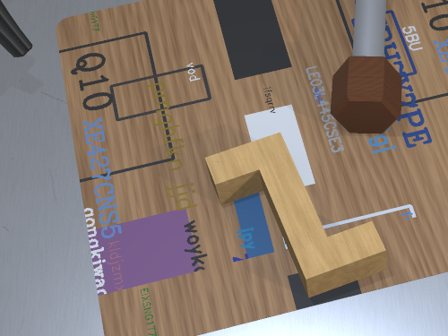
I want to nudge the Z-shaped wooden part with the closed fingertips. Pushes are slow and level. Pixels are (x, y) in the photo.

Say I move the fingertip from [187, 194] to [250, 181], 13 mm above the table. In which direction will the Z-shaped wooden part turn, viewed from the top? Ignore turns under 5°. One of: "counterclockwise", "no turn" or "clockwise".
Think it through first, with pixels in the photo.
In the photo, it goes mostly right.
The center of mass is at [294, 212].
The push's line passes above the center of mass.
Pushing right, above the center of mass, turns it clockwise.
Answer: clockwise
